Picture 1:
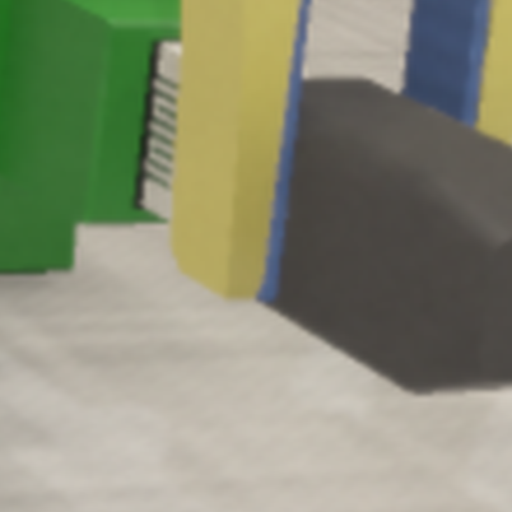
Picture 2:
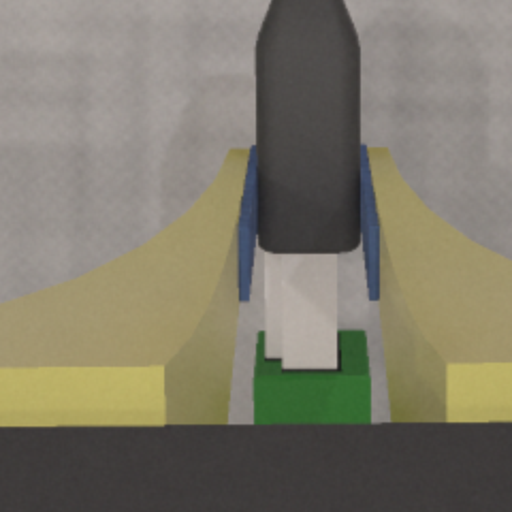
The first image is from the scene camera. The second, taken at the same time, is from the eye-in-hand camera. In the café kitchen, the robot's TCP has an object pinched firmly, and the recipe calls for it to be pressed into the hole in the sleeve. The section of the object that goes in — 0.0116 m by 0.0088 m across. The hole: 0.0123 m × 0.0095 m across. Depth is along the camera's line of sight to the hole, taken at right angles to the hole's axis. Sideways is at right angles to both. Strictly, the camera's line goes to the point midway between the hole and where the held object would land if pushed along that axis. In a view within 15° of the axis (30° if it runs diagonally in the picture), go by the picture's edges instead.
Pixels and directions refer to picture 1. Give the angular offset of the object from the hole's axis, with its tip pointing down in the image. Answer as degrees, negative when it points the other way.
0.1
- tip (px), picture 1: (191, 123)
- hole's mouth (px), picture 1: (188, 123)
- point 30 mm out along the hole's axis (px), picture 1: (402, 237)
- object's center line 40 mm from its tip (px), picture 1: (489, 281)
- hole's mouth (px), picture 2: (311, 351)
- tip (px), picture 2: (310, 350)
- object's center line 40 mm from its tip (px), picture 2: (307, 38)
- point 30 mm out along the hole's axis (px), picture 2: (309, 119)
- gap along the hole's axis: 0.2 mm
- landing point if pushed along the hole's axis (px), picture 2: (310, 351)
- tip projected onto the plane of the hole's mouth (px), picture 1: (190, 123)
